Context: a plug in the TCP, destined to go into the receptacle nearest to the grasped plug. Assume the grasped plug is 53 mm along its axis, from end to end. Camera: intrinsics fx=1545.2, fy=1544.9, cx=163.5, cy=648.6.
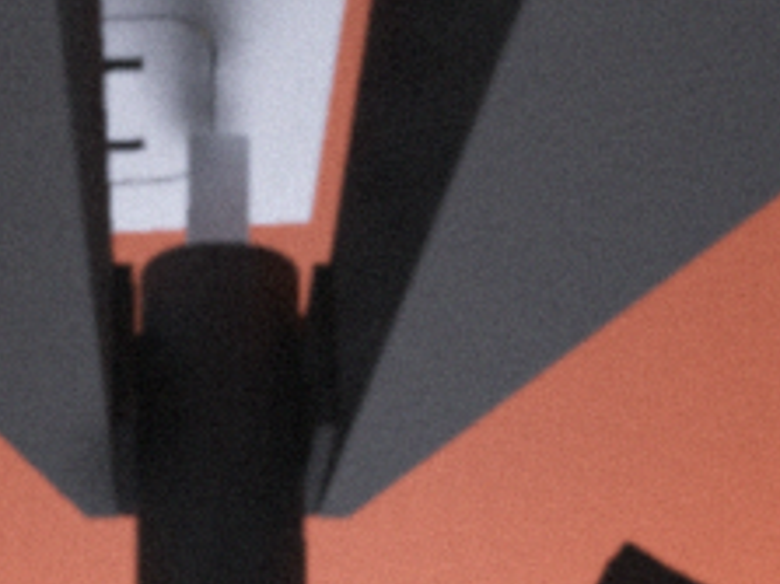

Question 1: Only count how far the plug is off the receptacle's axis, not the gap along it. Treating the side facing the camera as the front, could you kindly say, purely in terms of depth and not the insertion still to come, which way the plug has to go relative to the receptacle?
Toward the front
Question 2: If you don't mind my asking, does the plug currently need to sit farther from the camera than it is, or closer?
closer
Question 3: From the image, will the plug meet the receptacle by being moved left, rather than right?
Yes
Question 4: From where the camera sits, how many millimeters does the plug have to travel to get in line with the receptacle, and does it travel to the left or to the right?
10.4 mm, to the left
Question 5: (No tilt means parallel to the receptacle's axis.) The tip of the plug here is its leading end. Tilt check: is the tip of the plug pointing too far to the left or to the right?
right
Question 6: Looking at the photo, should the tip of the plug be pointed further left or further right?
It should be pointed further left.
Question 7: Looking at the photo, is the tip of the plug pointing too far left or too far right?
It's pointing too far right.
